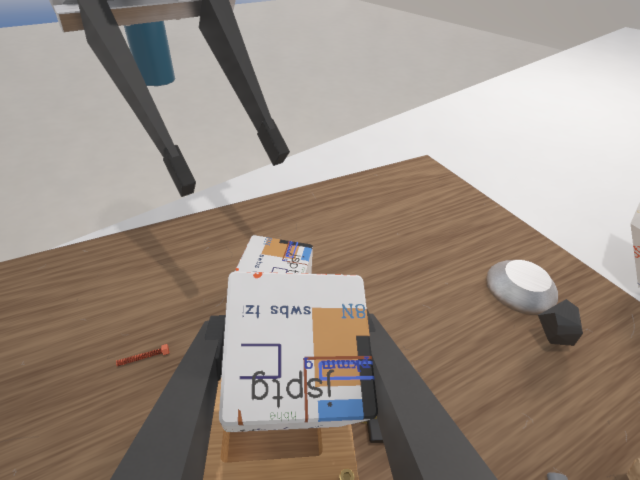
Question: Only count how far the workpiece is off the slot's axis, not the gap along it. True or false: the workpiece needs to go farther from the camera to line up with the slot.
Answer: True

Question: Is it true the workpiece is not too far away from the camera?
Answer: Yes

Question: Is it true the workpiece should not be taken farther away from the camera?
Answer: No

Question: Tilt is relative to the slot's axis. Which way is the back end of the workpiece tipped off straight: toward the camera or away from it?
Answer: The back end is tipped toward the camera.

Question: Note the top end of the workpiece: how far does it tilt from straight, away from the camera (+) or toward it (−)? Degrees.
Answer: -20°

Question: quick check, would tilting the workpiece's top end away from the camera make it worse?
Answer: no

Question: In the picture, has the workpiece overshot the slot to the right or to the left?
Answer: It has overshot to the right.

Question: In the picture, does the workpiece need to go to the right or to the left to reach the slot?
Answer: It needs to go to the left.

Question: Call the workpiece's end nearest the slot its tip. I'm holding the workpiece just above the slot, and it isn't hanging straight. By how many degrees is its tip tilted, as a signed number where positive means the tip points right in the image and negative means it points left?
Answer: -6°

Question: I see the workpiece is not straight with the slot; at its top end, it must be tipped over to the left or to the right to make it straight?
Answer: It must be tipped to the left.

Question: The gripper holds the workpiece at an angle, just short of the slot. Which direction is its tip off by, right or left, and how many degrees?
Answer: Left, 6 degrees
